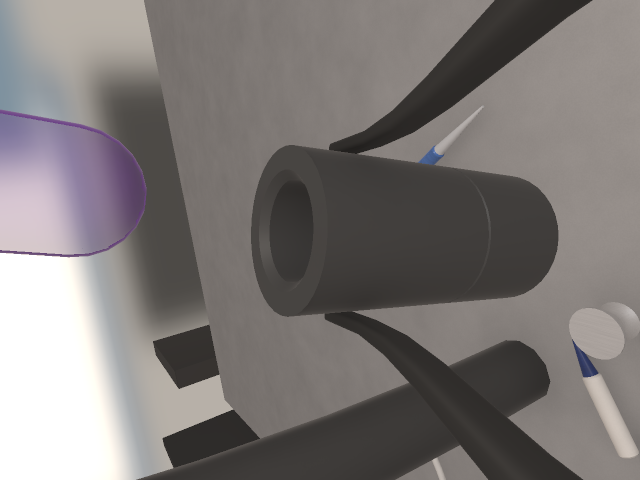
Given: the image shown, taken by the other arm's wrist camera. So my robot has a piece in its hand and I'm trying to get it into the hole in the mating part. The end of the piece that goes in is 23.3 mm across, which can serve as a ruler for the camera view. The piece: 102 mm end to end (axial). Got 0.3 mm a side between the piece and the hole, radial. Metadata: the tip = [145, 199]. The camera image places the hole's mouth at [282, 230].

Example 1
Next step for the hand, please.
Swing the piece's rear end 4.2° down in the image and 5.2° towards the camera, pivoting on its tip. Move the piece 5 mm down in the image and 2 mm away from the camera. Then slide it straight in.

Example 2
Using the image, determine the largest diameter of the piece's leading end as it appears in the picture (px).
25 px

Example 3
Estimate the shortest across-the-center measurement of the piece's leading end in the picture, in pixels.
2 px

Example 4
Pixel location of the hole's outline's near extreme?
[308, 233]

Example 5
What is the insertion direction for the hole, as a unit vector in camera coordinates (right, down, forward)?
[0.86, 0.01, 0.51]

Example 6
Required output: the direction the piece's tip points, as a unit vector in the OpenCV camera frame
[0.90, 0.09, 0.43]

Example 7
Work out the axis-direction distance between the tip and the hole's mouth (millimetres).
30 mm

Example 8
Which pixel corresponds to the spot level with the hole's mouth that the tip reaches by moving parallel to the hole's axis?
[288, 208]

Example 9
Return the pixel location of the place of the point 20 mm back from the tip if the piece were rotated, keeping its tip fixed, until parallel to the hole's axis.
[14, 192]
